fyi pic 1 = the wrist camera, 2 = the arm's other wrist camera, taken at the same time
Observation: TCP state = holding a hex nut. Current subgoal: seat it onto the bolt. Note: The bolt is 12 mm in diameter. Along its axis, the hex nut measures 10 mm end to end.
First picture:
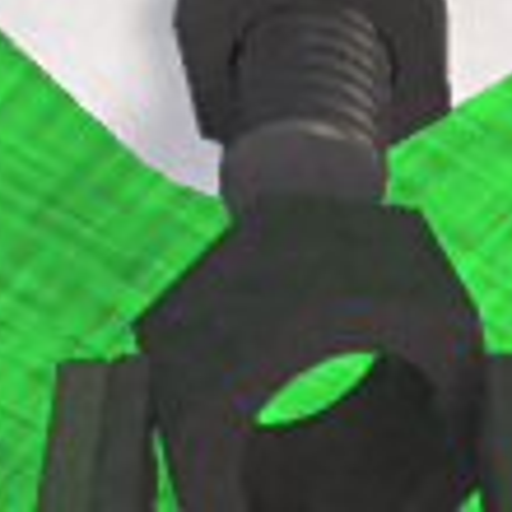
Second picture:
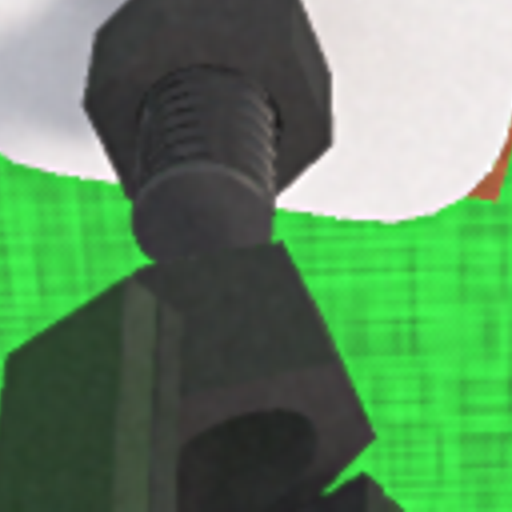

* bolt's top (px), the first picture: (301, 191)
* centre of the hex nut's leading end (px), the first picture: (293, 333)
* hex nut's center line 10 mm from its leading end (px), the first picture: (342, 447)
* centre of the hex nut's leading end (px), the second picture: (186, 341)
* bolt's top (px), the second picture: (202, 226)
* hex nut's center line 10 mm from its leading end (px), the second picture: (232, 469)
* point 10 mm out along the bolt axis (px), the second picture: (195, 327)
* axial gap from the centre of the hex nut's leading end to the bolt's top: 10.5 mm
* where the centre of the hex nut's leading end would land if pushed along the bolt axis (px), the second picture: (193, 234)
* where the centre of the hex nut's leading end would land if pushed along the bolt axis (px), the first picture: (304, 203)
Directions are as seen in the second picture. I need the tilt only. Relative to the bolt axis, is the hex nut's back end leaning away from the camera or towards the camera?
away
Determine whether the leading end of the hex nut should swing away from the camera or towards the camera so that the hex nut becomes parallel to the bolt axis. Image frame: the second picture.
away
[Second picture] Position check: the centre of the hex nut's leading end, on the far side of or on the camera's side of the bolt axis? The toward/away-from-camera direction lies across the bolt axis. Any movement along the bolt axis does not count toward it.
far side
